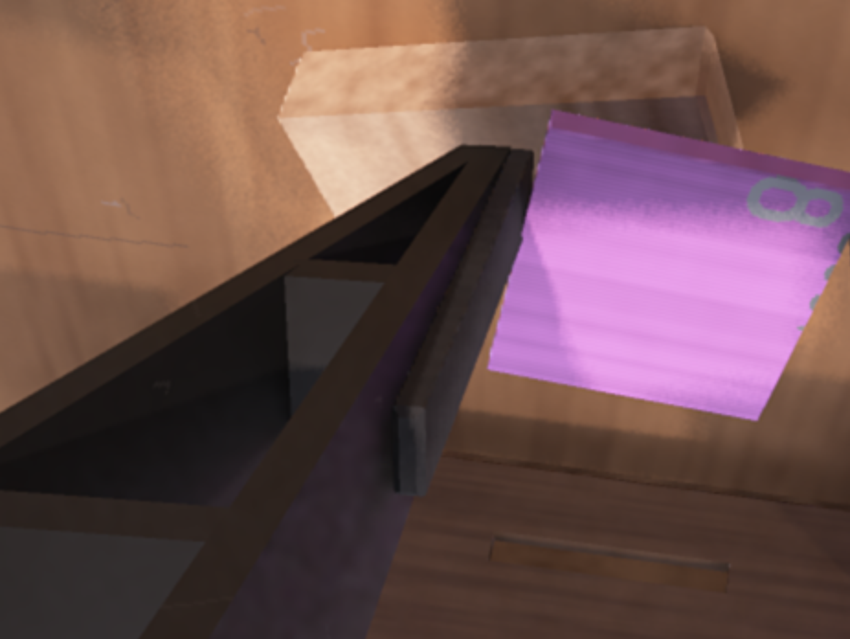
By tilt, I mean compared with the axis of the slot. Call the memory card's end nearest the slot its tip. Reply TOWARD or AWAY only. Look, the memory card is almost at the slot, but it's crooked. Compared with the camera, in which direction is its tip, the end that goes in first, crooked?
TOWARD

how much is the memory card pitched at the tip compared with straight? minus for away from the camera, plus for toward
+2°

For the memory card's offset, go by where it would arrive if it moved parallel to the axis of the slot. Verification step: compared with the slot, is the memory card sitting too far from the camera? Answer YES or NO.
NO

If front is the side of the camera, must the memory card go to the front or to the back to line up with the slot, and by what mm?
To the back, 0.8 mm.

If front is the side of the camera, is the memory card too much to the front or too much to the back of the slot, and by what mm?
Too much to the front, 0.8 mm.

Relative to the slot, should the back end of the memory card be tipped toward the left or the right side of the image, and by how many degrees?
Toward the left side, 10 degrees

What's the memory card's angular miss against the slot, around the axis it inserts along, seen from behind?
2 degrees counterclockwise

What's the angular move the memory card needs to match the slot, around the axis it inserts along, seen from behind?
2 degrees clockwise

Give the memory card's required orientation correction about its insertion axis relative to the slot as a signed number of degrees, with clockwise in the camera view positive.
2°
